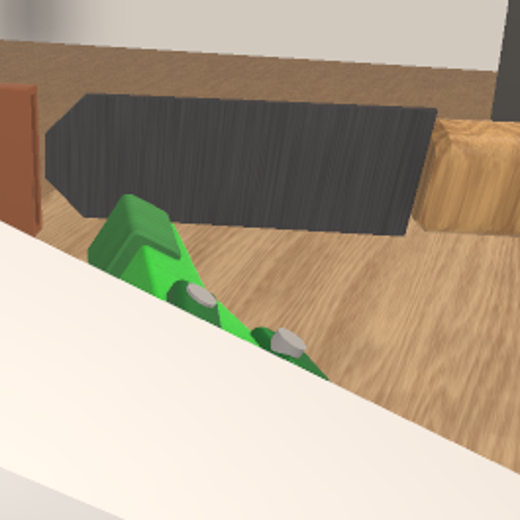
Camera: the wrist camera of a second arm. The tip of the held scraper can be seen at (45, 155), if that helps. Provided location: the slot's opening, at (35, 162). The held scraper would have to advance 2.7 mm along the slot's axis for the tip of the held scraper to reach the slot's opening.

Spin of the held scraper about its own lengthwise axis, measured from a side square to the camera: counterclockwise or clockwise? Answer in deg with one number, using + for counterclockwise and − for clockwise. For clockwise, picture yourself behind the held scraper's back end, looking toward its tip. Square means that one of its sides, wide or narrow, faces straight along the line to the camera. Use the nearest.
28

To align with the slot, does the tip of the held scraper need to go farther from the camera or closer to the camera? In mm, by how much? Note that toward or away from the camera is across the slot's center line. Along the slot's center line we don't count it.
1.5 mm farther

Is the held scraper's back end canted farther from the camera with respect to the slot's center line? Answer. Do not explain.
yes

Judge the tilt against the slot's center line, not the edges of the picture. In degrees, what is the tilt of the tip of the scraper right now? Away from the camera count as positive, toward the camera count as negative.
-13°

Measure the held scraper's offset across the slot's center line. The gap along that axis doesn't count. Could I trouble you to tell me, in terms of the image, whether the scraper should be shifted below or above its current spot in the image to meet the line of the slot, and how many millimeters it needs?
Below, 1.6 mm

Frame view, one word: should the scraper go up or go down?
down

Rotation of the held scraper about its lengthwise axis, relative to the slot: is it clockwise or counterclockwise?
counterclockwise

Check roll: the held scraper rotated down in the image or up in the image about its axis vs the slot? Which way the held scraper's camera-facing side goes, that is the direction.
down

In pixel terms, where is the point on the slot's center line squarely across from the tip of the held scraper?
(47, 163)

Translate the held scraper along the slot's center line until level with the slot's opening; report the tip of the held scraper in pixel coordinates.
(33, 154)

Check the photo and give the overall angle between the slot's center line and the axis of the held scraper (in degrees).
13
